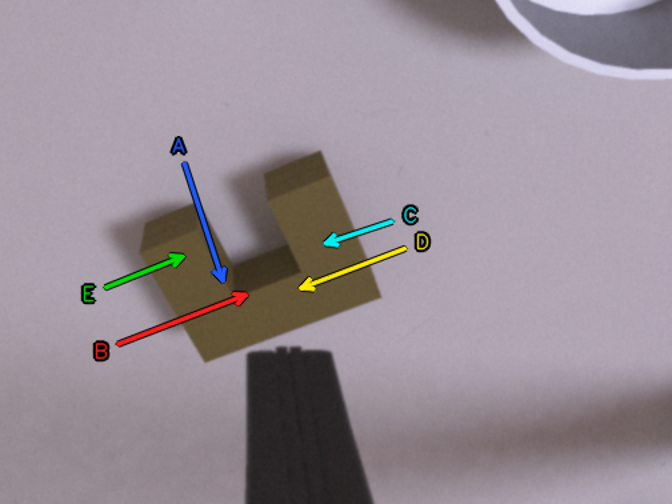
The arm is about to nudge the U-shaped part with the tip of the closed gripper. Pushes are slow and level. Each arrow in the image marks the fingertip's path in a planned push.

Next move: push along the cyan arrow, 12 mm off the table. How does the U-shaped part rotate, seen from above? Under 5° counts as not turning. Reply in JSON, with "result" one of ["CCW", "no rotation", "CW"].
{"result": "no rotation"}
